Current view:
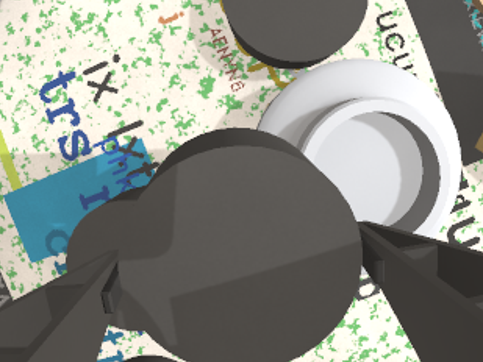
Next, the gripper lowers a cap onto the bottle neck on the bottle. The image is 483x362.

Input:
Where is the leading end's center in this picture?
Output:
[236, 222]
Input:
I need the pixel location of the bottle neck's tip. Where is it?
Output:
[377, 180]
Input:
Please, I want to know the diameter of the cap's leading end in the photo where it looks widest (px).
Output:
188 px
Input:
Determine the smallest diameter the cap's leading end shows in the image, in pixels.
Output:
179 px
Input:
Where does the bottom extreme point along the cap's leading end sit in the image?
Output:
[234, 307]
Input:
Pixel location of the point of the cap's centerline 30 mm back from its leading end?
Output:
[241, 268]
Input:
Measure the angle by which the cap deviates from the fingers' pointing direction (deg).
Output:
0°
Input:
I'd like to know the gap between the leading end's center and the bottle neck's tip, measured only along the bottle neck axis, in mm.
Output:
4 mm
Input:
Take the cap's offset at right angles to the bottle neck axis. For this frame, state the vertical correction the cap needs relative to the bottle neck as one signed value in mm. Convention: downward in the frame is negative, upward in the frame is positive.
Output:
+11 mm
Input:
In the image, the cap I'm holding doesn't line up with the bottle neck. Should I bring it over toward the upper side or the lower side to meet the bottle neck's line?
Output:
upper
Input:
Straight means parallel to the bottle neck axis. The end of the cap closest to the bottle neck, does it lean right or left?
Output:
It leans left.
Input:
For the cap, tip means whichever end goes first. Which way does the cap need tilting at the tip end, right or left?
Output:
Right
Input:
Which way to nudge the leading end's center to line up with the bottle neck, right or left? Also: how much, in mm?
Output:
Right, 36 mm
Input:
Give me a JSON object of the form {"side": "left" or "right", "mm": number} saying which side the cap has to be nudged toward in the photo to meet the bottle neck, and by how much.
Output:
{"side": "right", "mm": 36}
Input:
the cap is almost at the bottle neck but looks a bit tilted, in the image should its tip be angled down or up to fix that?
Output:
its tip should be angled down.
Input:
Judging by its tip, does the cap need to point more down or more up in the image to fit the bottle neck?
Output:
down
